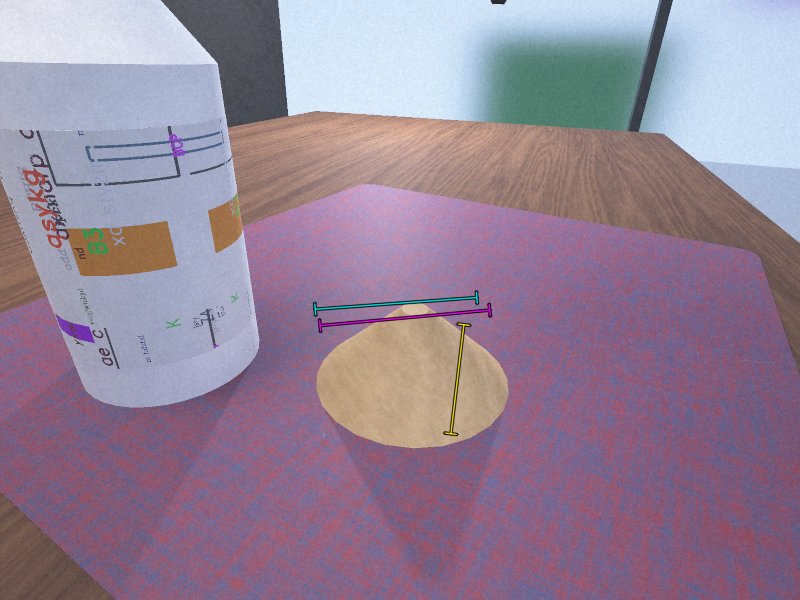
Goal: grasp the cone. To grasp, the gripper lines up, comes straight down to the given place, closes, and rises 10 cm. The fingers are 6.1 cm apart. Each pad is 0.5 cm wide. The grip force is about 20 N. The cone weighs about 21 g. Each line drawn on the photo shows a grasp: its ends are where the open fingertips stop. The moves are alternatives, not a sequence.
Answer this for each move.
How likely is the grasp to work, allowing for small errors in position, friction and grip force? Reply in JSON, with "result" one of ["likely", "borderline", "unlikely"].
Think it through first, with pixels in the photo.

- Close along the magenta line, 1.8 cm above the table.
Open fingertips: (320, 325) and (489, 310)
Way in: clear.
The fingers overlap it by 0.6 cm from their tips.
They meet a corner or a slope.
That's too steep for friction to hold.
Answer: {"result": "unlikely"}

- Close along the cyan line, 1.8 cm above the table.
Open fingertips: (315, 309) and (476, 297)
Way in: clear.
Between the pads: nothing. They close 0.4 cm short of it.
Answer: {"result": "unlikely"}
